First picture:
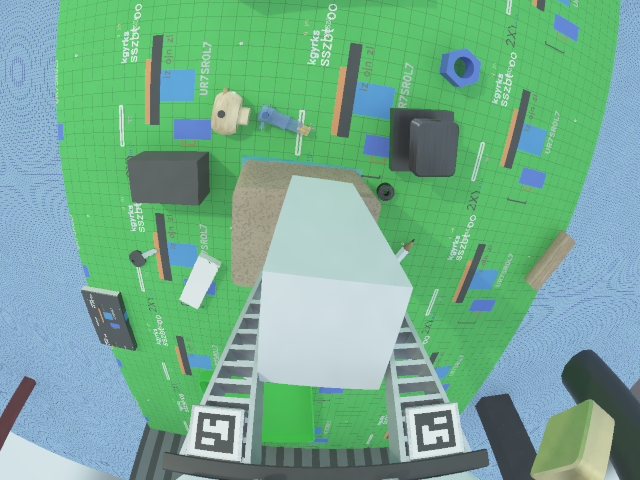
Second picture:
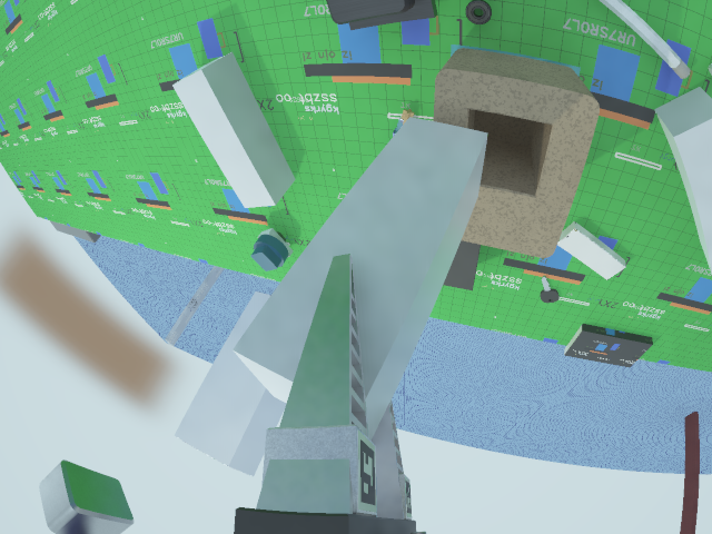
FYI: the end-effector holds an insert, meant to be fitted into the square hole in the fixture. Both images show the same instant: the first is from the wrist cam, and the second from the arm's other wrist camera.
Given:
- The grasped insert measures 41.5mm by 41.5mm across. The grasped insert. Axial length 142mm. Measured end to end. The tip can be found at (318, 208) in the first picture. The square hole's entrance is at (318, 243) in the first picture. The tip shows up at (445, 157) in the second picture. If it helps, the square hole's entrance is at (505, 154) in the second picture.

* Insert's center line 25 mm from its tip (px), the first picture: (319, 218)
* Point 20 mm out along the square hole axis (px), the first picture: (321, 257)
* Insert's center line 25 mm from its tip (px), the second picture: (431, 183)
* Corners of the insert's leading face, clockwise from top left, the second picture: (409, 117), (487, 133), (478, 196), (409, 179)
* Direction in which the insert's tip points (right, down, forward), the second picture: [0.44, -0.73, 0.53]
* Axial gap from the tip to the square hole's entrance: 6 mm
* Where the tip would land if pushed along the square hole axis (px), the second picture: (447, 152)
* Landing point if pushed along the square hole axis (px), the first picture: (317, 204)
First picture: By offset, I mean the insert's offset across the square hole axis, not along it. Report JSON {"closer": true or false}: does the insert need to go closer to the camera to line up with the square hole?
{"closer": false}
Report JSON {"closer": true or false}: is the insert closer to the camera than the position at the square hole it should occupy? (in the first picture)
{"closer": true}
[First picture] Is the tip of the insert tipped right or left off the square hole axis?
Right
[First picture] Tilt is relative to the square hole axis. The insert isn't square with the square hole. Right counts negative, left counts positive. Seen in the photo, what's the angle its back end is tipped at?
4°
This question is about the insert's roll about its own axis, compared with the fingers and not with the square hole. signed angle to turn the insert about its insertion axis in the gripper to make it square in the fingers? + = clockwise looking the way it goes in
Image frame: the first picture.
-9°
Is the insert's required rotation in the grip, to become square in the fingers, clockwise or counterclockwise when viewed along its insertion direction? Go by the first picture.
Counterclockwise
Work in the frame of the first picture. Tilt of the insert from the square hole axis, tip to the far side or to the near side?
Far side
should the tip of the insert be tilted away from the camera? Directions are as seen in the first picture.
no
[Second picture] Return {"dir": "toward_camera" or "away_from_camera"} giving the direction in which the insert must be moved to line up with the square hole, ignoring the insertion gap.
{"dir": "toward_camera"}
